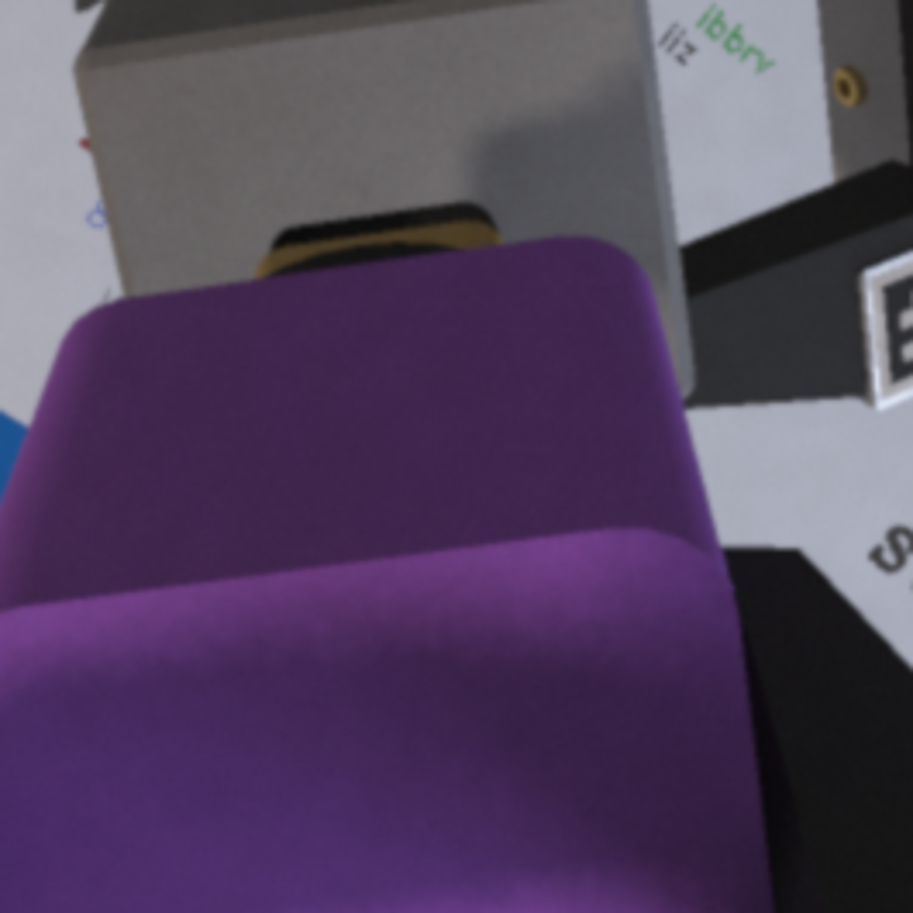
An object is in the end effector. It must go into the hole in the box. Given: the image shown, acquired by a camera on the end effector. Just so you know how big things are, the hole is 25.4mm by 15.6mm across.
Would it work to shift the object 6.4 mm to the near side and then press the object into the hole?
Not yet. That move goes the wrong way. Move the object 6.4 mm to the far side. Then push it straight in.

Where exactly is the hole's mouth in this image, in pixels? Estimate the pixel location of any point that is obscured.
[390, 291]

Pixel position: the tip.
[390, 315]

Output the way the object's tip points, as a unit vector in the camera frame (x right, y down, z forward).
[0.01, -0.34, 0.94]

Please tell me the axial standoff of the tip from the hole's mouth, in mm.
18.2

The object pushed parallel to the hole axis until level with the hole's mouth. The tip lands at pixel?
[392, 227]

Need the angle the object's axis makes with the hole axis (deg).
0

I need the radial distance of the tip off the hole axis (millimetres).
6.4
